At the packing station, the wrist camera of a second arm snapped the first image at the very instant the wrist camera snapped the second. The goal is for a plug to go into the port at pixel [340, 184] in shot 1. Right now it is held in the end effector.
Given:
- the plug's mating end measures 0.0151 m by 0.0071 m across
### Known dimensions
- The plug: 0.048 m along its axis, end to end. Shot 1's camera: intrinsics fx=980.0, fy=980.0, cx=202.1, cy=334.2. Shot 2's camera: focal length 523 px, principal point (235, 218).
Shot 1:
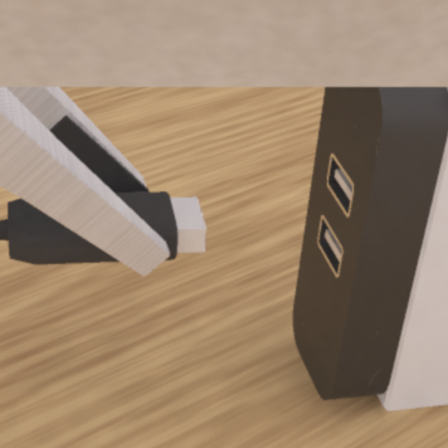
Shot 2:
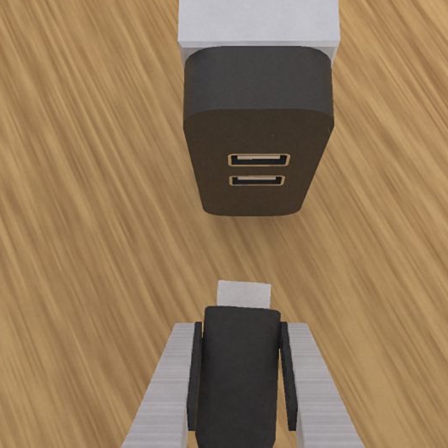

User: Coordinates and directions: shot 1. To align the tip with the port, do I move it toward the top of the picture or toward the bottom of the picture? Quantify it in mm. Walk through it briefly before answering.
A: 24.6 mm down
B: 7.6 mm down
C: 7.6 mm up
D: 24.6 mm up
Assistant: Tip at (201, 224), port at (340, 184)
Gap along the axis ≈ 33.8 mm
Pushed straight in, it lands at (328, 215)
Its miss has a component of 30.0 px toward the bottom of the picture
Scale that way ≈ 3.97 px/mm
Offset = 30.0 / 3.97 = 7.6 mm
Final answer: C
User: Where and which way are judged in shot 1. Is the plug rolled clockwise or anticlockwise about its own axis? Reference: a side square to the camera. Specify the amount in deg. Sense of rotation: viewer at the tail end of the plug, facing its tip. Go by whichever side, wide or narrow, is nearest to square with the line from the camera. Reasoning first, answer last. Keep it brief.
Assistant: Across its tip, its midline runs from (200, 236) to (201, 212)
Square to the camera, that would run from (201, 238) to (200, 209)
So it's rolled about 32° clockwise
Final answer: clockwise, 32°
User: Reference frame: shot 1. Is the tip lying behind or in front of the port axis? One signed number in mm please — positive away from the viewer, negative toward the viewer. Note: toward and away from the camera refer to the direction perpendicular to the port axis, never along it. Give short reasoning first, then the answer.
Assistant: Shot 1: tip at (201, 224), port at (340, 184)
Shot 2: tip at (244, 283), port at (258, 160)
Let g be the gap along the axis, d the offset away from shot 1's camera, and s the offset downward in shot 1
s ≈ 7.6 mm
In shot 1 it looks 35.0 mm out along the axis: 0.94 g + 0.35 d - 0.01 s = 35.0
In shot 2 it looks -4.6 mm across the axis (right is positive): -0.87 d + 0.49 s = -4.6
Solving: g = 33.8 mm, d = 9.6 mm
Final answer: 9.6
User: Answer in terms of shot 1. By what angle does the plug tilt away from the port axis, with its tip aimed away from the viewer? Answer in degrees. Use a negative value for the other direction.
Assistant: -3
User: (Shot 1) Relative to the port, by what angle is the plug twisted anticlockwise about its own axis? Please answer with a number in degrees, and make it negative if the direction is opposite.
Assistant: 0
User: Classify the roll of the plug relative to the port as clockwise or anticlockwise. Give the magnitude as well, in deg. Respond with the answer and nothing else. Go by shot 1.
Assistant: 0°
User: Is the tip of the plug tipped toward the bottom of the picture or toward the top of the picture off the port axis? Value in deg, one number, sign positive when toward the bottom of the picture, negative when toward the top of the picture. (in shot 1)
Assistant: 2
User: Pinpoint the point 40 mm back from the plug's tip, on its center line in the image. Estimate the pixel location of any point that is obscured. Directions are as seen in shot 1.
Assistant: (40, 229)
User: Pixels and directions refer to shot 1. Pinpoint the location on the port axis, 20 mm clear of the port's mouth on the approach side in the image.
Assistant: (262, 189)
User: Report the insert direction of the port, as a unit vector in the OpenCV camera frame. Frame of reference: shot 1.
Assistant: [0.97, -0.09, 0.21]
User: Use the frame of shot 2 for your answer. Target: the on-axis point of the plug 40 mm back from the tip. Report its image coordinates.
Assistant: (235, 430)
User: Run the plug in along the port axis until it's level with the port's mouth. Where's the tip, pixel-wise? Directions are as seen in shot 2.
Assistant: (243, 173)
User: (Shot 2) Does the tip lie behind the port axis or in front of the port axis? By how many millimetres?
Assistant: behind, 11.3 mm
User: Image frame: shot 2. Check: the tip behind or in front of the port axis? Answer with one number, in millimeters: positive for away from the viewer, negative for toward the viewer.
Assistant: 11.3
